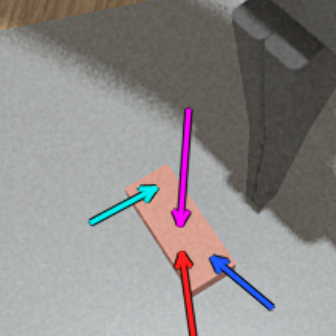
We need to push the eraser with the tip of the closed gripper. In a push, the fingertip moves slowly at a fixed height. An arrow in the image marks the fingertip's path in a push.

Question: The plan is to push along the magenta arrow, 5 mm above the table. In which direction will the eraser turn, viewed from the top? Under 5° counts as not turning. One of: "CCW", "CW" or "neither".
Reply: CCW
